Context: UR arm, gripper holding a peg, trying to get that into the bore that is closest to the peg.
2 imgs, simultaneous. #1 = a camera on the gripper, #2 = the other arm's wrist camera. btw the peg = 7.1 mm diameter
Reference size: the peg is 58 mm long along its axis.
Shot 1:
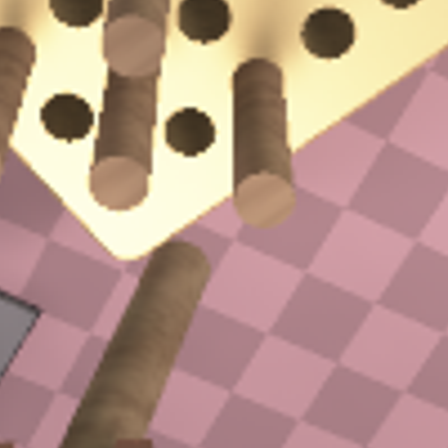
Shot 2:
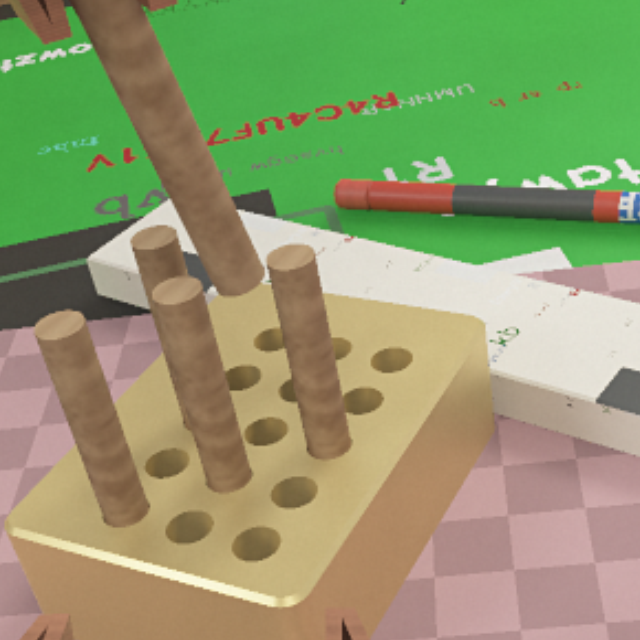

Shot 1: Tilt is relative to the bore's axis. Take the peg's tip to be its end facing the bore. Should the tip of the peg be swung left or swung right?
It should be swung left.
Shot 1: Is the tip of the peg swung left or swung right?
It's swung right.
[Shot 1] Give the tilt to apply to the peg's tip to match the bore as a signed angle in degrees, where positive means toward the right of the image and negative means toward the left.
-11°
